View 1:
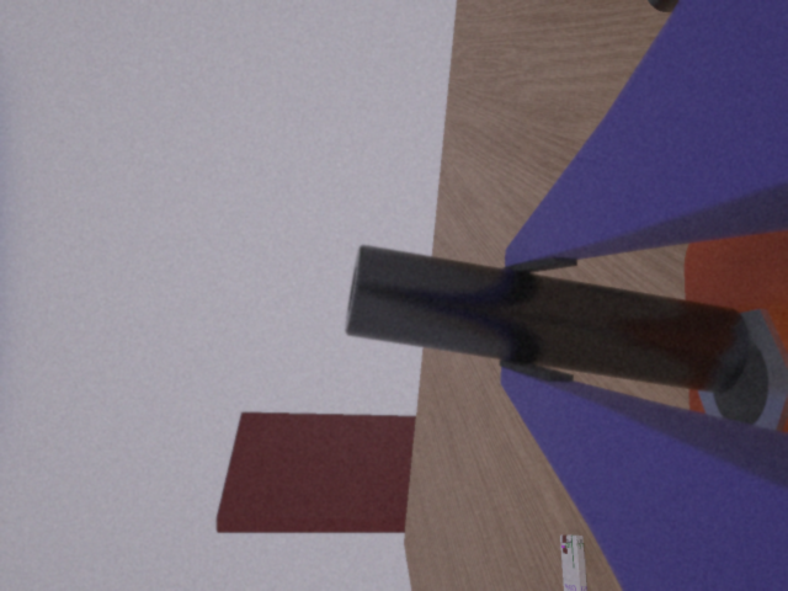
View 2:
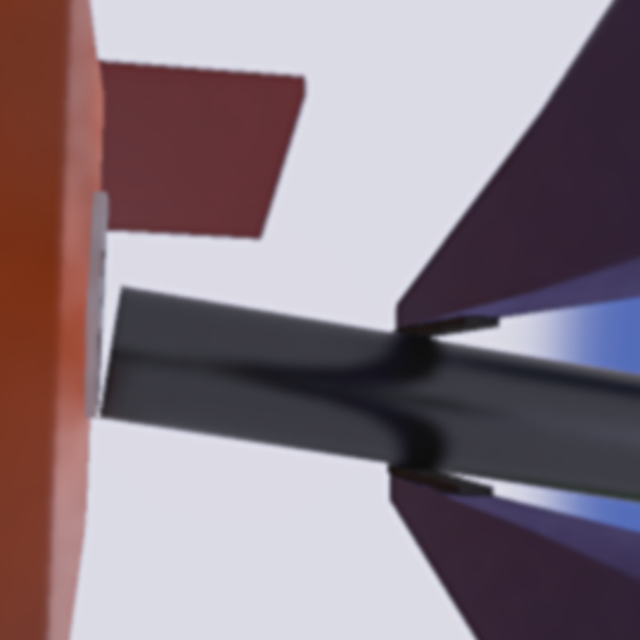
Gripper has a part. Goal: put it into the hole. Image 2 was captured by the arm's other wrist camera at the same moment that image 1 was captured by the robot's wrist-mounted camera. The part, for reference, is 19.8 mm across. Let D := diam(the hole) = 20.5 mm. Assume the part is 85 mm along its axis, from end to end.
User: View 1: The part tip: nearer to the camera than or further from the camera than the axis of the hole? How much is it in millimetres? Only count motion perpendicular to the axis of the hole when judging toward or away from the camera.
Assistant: 4.3 mm further

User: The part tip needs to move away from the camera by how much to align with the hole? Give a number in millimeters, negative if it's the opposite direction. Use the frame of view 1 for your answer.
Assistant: -4.3

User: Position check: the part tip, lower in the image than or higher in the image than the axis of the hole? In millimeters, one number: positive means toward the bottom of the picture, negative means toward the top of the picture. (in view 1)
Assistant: -6.8
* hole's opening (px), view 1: (738, 381)
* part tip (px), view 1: (721, 350)
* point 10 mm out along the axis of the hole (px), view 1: (695, 380)
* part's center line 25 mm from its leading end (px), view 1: (617, 333)
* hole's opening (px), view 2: (102, 303)
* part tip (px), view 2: (110, 351)
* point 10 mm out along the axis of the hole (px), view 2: (173, 307)
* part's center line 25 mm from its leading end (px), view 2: (277, 379)
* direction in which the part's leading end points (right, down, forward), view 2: [-0.98, -0.16, -0.11]
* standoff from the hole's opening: 1.3 mm
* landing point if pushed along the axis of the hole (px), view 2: (101, 351)
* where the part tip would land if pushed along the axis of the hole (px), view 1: (726, 350)
